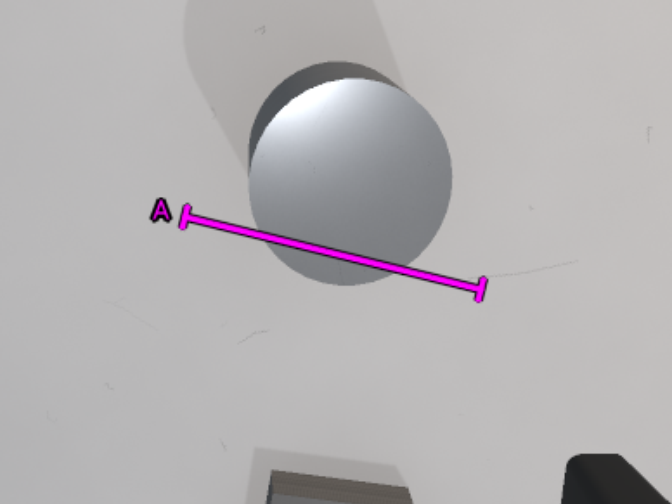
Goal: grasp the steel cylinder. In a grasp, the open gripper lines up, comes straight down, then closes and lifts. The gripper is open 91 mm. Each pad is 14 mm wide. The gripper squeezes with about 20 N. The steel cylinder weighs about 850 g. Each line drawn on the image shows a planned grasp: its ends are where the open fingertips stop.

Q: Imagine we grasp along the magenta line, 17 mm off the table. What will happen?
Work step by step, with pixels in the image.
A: Open fingertips: (185, 216) and (480, 289)
Way in: clear.
The fingers overlap it by 35 mm from their tips.
They meet a corner or a slope.
That's too steep for friction to hold.
Answer: It slips out as the fingers close.
